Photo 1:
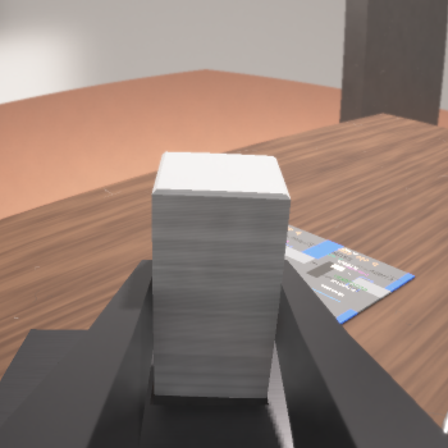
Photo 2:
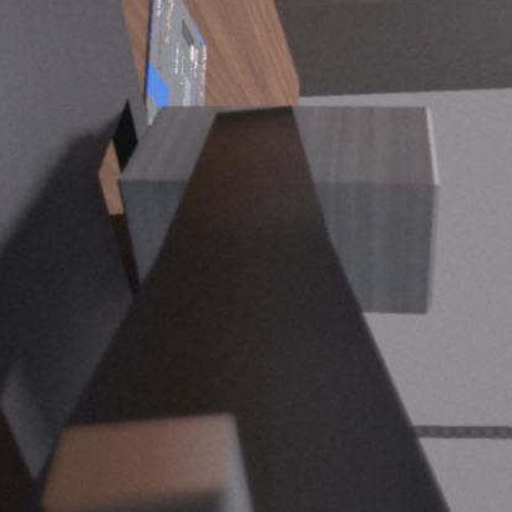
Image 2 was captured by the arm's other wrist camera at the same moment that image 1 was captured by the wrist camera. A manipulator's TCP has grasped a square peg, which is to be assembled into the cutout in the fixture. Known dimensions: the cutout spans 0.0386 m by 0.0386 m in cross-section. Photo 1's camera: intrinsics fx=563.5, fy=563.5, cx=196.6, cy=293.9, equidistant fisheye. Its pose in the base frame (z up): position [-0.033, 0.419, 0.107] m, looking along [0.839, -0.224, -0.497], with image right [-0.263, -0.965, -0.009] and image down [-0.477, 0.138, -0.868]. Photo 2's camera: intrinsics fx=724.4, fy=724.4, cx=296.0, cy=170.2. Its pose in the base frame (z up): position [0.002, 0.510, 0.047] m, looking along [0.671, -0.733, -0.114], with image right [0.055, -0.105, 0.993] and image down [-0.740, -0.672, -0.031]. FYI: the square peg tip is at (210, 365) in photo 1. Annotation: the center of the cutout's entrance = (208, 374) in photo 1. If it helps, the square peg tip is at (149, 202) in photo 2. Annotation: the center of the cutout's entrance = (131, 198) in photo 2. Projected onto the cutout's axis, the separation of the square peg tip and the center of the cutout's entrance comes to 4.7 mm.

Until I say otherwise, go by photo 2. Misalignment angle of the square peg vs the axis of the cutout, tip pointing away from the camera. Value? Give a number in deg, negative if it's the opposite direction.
5

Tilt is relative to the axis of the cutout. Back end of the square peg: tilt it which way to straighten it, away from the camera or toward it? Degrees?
Away from the camera, 5°

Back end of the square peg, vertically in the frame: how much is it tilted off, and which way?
6°, down

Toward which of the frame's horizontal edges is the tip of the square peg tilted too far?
Toward the top edge

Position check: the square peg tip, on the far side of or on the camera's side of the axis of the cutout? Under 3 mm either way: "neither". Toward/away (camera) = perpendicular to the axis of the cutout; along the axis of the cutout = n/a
neither

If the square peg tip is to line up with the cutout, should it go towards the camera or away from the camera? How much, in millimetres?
away, 1 mm

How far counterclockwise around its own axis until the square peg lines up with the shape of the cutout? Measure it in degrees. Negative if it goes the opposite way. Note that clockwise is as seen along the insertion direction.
0

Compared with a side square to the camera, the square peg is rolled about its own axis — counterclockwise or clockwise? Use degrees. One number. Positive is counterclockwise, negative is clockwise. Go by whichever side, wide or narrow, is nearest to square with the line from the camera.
34
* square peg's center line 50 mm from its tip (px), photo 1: (217, 233)
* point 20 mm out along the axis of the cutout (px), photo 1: (209, 323)
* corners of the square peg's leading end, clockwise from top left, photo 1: (165, 335), (256, 338), (262, 398), (158, 395)
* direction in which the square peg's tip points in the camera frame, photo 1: [-0.03, 0.86, 0.51]
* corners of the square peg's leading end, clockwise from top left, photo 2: (157, 111), (174, 218), (141, 297), (116, 180)
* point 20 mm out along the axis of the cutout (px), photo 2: (210, 191)
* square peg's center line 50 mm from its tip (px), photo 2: (348, 205)
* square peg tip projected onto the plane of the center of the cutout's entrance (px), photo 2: (130, 203)
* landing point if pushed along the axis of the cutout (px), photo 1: (210, 376)

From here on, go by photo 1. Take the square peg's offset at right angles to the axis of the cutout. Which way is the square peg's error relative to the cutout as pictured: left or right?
Right
